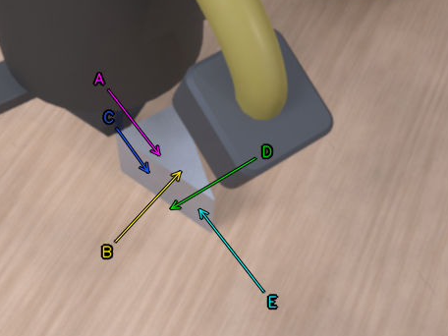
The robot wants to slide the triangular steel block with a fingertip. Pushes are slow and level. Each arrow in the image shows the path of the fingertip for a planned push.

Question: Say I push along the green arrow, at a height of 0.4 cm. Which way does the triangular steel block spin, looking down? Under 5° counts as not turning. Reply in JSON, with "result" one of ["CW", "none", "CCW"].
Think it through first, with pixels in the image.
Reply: The push goes from [255, 158] to [171, 208].
In the image, it goes mostly left.
The center of mass is at [169, 162]. Projected to the push's height, it's at [169, 174].
The push's line passes below the center of mass.
Pushing left, below the center of mass, turns it clockwise.
Answer: {"result": "CW"}
